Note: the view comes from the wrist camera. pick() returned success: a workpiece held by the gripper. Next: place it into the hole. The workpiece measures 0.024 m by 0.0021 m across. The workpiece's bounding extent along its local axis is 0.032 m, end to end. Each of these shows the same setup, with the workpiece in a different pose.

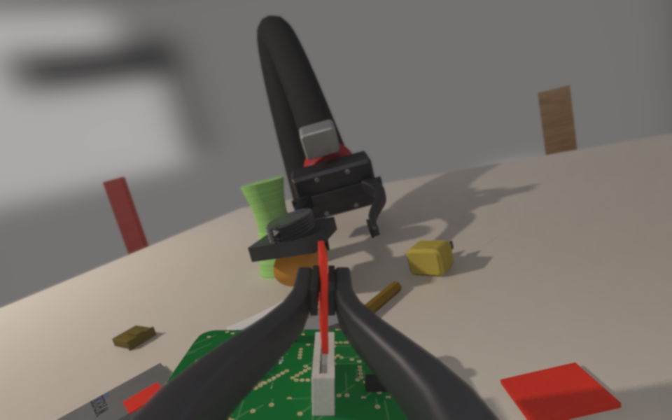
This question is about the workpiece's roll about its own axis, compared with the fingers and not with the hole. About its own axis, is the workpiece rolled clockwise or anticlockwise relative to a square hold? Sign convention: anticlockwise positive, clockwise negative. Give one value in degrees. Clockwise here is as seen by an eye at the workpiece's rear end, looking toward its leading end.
4

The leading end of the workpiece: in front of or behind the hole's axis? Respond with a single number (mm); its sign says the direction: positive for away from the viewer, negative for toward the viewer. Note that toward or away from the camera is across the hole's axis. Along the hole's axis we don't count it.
-2.5

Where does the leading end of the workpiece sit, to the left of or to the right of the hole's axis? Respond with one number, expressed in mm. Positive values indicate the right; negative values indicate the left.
-0.1

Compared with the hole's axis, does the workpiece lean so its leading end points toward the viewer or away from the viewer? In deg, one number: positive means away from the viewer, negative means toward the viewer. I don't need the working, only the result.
-3
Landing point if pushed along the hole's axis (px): (323, 356)

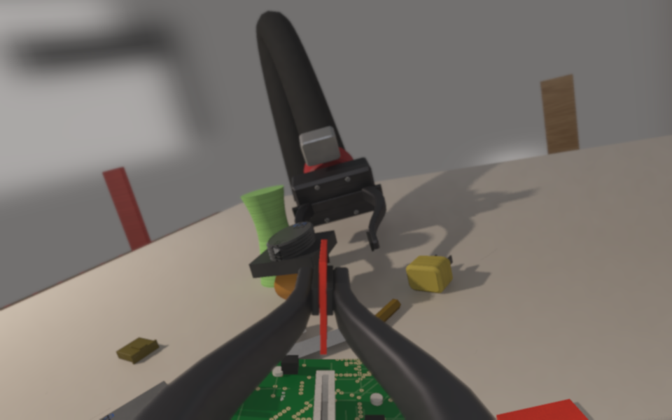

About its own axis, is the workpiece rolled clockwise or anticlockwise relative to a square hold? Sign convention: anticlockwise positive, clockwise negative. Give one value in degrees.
0

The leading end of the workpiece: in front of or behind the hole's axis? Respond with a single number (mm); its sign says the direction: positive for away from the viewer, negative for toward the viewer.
0.0

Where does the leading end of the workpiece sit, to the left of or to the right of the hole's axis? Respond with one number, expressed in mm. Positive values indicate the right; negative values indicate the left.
0.0

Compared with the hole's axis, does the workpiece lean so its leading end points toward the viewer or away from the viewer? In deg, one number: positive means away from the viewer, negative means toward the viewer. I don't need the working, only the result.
0
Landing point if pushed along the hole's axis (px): (324, 395)

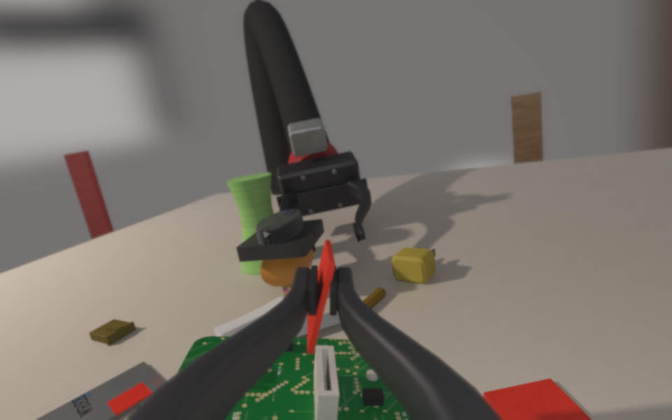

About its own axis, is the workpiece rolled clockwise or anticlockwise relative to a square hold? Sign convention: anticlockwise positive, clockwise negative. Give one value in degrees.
4

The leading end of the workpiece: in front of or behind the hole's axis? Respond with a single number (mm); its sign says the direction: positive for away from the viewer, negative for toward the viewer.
-4.6

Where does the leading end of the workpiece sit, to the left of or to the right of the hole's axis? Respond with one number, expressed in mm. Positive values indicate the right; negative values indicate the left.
-6.8

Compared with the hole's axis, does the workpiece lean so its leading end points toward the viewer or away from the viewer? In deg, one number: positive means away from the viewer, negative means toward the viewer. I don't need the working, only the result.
0
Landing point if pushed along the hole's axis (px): (307, 374)

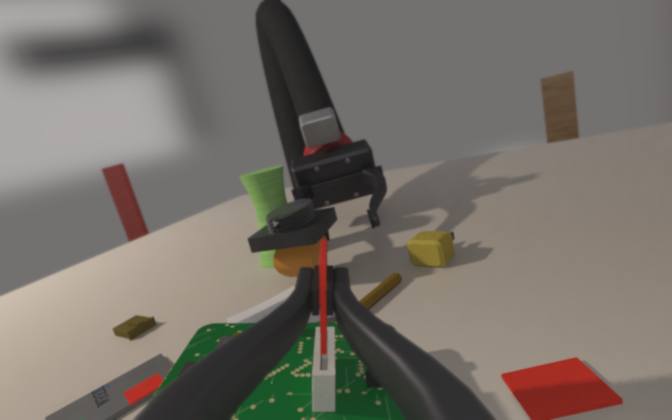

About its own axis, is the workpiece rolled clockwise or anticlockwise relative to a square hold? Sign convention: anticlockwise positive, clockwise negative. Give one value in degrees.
0

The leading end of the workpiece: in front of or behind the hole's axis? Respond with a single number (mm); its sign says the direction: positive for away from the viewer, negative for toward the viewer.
0.0

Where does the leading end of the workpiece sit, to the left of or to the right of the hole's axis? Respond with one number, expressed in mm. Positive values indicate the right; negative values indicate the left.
0.0

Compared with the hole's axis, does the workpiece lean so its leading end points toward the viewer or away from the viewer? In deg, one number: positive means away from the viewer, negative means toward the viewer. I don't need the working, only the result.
0
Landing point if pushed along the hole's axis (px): (324, 348)

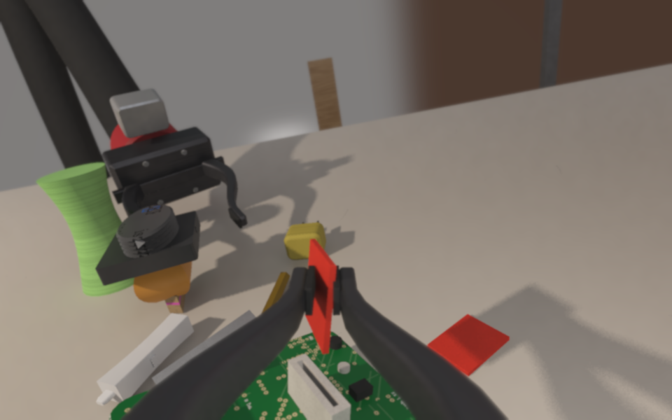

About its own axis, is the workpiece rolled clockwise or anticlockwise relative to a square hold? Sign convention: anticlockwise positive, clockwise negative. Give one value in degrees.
18

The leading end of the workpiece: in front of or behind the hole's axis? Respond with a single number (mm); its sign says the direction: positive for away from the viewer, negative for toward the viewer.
11.2

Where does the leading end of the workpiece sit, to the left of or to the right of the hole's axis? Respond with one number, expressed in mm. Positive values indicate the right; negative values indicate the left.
-0.8

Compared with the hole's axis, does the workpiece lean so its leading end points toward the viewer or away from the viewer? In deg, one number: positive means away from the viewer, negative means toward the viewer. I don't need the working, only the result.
-1
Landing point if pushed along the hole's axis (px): (315, 359)

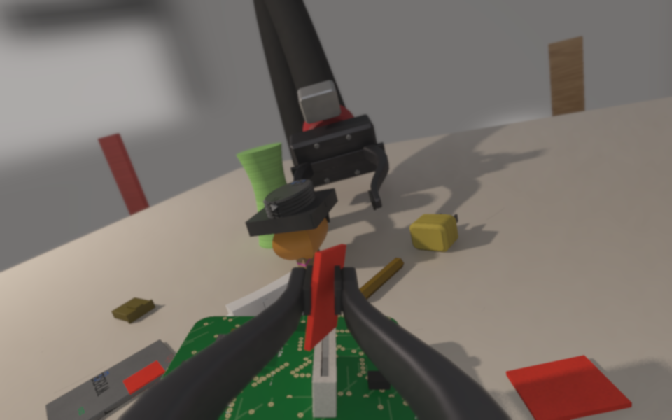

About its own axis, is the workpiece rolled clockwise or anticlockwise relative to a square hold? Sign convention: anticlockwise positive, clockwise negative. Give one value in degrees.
-22

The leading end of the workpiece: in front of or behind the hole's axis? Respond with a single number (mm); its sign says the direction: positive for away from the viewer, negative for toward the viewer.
2.1

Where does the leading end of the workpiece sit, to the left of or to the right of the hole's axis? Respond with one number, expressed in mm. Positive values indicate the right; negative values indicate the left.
-1.1

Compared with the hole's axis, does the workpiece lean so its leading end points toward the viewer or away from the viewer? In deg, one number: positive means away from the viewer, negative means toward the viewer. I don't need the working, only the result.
-13
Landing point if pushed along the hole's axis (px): (321, 347)

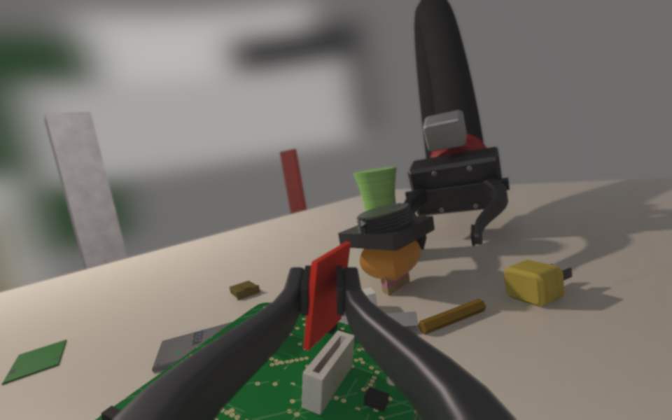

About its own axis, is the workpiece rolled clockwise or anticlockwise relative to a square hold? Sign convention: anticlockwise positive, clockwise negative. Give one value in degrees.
-29

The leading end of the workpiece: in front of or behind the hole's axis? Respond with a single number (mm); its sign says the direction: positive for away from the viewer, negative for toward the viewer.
-1.4

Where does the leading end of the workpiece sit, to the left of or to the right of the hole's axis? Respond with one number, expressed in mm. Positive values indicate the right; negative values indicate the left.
-3.0

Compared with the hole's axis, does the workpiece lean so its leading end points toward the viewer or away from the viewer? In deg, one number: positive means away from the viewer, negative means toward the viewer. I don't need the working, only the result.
1
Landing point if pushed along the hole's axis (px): (322, 354)

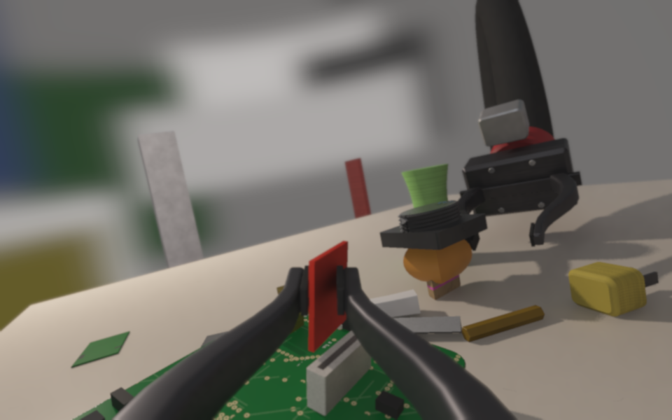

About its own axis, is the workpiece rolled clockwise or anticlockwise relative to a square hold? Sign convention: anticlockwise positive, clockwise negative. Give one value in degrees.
-28

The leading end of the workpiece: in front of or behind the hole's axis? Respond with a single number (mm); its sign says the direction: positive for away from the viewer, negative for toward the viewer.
7.0

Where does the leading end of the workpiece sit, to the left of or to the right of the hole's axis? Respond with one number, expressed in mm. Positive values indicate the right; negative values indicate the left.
-4.5

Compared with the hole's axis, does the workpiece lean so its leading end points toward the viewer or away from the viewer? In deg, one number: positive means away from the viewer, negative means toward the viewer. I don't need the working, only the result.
1
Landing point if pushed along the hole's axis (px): (328, 338)
